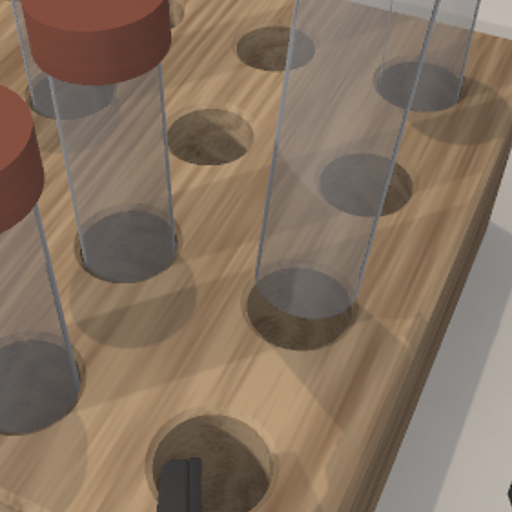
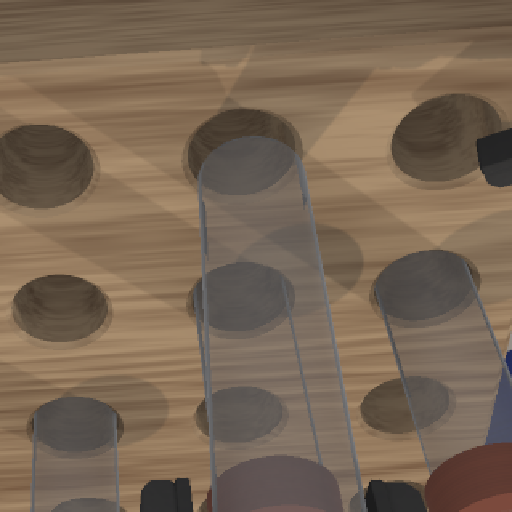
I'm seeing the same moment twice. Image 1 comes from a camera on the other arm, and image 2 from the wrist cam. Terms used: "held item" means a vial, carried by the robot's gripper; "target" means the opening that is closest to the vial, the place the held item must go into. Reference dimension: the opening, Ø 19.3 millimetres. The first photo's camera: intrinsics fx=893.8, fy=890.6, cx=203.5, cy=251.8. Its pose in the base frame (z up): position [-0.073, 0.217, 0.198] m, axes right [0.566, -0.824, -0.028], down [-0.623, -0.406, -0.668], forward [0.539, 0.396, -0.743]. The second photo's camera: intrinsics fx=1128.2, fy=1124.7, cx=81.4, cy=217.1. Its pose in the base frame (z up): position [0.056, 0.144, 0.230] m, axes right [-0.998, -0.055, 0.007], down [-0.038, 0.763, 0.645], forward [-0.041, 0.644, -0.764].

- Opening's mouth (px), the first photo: (299, 303)
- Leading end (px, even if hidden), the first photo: (306, 281)
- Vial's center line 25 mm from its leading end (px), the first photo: (328, 176)
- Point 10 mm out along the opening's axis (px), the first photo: (302, 267)
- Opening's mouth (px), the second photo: (242, 157)
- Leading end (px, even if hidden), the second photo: (251, 177)
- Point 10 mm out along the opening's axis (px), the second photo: (249, 192)
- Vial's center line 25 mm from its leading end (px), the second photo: (261, 269)
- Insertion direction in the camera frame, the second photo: [-0.01, -0.65, 0.76]
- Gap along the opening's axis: 7 mm
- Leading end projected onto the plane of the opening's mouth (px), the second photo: (246, 152)
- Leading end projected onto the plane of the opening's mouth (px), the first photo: (304, 307)

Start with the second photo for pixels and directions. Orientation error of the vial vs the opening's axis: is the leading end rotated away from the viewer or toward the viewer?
Away

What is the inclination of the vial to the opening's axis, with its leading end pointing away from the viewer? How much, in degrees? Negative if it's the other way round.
4

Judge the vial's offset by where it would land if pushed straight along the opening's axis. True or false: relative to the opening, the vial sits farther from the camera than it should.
False

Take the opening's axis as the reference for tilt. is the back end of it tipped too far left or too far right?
left

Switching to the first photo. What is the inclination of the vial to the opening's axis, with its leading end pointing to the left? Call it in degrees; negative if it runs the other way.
5

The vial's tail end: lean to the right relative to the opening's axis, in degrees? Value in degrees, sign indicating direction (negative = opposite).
5
